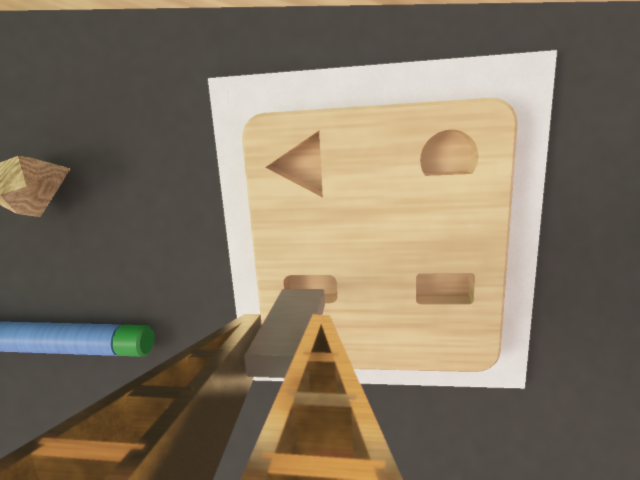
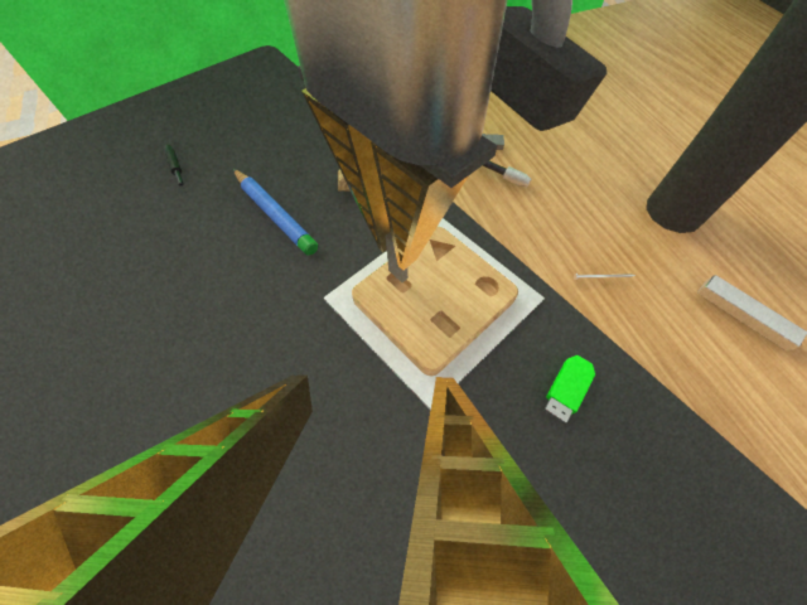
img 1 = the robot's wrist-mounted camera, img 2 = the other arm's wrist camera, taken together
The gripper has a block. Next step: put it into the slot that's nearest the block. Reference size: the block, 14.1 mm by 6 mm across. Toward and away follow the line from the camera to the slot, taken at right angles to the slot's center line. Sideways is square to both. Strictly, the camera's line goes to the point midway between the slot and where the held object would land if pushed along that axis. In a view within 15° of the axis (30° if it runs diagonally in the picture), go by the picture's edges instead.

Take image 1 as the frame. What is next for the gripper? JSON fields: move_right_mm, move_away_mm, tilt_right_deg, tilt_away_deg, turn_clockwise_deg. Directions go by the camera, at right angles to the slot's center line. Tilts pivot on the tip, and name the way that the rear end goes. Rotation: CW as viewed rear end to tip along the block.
{"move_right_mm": 1.2, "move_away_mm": -0.1, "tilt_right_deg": 0, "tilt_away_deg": -1, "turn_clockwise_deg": 0}
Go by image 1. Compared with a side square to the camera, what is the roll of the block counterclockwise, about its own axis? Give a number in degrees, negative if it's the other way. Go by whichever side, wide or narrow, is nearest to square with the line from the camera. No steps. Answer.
24.5
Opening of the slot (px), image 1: (310, 289)
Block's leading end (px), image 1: (303, 297)
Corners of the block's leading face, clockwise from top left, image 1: (281, 288), (324, 289), (325, 306), (282, 305)
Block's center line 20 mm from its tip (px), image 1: (290, 328)
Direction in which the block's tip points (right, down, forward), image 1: [0.14, -0.29, 0.95]
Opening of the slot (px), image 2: (399, 281)
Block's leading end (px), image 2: (398, 274)
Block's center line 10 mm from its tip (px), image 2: (397, 266)
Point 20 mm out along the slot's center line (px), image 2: (398, 265)
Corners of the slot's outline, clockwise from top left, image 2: (384, 277), (395, 269), (413, 285), (402, 294)
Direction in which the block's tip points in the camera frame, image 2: [0.02, 0.48, 0.88]
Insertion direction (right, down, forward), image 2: [0.00, 0.48, 0.88]
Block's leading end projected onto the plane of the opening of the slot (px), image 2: (398, 280)
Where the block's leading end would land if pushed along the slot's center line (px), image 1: (307, 288)
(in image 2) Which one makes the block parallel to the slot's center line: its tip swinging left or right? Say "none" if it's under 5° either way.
none
